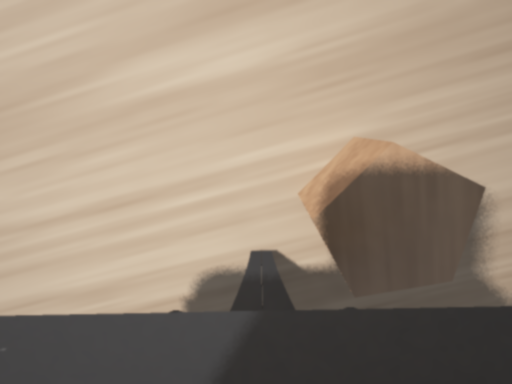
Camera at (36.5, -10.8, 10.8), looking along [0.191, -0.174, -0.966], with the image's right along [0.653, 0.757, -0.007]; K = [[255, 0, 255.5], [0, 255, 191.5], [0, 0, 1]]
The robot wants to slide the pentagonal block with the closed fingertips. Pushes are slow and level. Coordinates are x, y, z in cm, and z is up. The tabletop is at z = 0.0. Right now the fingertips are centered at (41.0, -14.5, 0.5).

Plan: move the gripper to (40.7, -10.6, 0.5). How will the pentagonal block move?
It slides, and turns clockwise by about 25° (seen from above).

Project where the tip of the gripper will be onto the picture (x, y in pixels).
(326, 198)

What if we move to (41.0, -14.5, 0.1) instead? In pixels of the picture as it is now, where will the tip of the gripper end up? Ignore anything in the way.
(261, 253)

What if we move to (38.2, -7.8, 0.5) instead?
(347, 105)

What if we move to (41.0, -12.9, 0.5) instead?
(289, 236)

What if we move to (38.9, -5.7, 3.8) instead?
(478, 60)
